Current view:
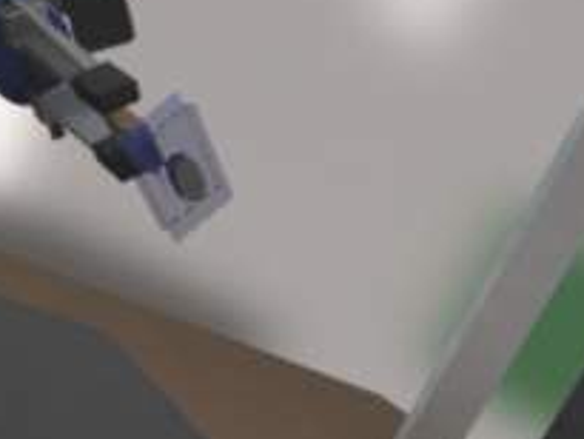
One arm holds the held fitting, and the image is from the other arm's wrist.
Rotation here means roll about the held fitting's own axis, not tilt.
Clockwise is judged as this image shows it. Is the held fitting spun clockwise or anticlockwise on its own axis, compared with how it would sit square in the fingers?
anticlockwise
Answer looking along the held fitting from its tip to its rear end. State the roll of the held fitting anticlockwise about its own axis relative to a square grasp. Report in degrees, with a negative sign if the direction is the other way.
13
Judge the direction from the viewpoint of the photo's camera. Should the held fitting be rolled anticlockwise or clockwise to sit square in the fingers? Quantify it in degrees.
13° clockwise
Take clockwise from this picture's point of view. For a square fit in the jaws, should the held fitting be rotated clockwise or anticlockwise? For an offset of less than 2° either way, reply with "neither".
clockwise
